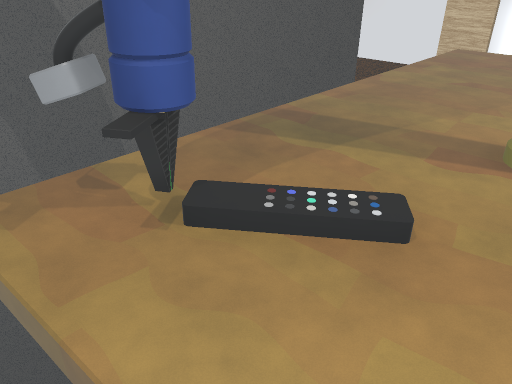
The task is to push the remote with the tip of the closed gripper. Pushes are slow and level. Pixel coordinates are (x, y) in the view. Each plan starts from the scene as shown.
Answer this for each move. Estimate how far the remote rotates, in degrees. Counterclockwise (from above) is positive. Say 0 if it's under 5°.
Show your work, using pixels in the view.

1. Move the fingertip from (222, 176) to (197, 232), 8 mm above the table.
Center of mass: (295, 209)
Looking along the push, its line passes 68 mm right of the center of mass.
Pushing on the right turns it counterclockwise.
Answer: 37

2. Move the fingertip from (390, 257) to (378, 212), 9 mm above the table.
Center of mass: (295, 209)
Looking along the push, its line passes 65 mm right of the center of mass.
Pushing on the right turns it counterclockwise.
Answer: 19

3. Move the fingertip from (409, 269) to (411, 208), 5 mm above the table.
Center of mass: (295, 209)
Looking along the push, its line passes 87 mm right of the center of mass.
Pushing on the right turns it counterclockwise.
Answer: 22

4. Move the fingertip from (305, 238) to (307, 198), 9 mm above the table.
Center of mass: (295, 209)
Looking along the push, its line passes 9 mm right of the center of mass.
Pushing on the right turns it counterclockwise.
Answer: 24

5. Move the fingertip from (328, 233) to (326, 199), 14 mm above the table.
Center of mass: (295, 209)
Looking along the push, its line passes 25 mm right of the center of mass.
Pushing on the right turns it counterclockwise.
Answer: 24
